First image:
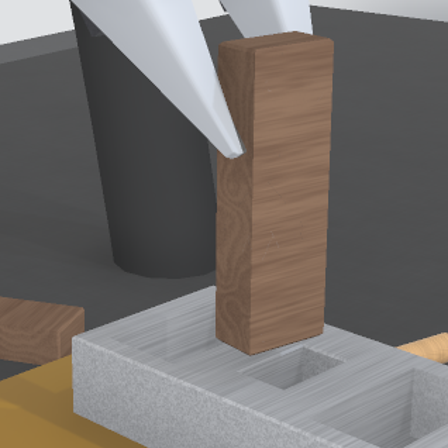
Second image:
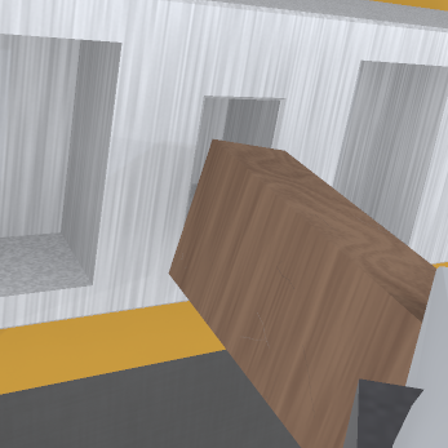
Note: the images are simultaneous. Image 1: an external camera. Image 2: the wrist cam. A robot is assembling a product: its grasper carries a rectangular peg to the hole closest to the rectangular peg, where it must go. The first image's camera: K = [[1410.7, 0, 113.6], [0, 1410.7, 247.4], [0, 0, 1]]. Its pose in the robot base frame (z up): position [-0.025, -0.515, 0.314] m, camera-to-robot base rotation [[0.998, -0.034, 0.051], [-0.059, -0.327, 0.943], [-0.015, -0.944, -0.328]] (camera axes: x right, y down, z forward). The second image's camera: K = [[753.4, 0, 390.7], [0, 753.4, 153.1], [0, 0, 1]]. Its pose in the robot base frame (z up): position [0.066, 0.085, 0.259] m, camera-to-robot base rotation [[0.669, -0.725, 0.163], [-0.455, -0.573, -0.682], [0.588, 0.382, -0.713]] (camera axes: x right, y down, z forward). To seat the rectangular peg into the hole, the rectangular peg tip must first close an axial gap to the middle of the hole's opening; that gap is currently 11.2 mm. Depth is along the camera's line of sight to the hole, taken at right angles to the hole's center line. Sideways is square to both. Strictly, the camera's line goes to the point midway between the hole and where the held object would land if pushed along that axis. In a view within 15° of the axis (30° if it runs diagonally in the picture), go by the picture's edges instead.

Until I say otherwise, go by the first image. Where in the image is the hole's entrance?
[293, 365]
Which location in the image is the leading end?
[269, 338]
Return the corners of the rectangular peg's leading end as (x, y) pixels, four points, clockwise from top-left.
[219, 340], [287, 321], [318, 335], [250, 356]
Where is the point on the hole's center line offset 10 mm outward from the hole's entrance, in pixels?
[294, 341]
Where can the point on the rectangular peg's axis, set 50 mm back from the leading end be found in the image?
[272, 210]
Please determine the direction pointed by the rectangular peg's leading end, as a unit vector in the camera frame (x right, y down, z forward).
[0.02, 0.94, 0.33]
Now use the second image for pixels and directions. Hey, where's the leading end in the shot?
[225, 208]
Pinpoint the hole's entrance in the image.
[234, 166]
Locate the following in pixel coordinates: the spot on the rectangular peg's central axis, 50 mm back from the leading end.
[333, 317]
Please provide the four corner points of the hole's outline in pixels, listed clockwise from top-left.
[207, 99], [282, 101], [258, 225], [185, 231]
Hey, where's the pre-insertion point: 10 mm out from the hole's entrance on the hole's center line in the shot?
[251, 182]
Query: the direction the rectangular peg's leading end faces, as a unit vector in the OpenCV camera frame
[-0.59, -0.38, 0.71]
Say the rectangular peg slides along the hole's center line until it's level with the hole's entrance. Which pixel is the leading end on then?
[206, 189]
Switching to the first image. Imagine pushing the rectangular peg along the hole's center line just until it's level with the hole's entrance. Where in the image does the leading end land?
[268, 365]
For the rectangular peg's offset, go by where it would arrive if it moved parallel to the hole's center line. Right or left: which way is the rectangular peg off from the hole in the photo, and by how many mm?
Left, 9.2 mm
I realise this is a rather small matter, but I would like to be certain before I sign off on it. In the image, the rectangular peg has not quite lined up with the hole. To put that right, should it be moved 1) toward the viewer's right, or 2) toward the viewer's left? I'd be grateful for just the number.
1
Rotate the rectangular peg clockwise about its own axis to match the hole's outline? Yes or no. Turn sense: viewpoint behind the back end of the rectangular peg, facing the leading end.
no
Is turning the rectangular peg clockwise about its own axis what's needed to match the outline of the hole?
no
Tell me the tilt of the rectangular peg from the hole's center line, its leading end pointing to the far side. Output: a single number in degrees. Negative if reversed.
0
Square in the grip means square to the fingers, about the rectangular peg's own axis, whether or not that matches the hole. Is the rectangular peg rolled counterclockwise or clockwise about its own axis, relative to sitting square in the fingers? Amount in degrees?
clockwise, 11°
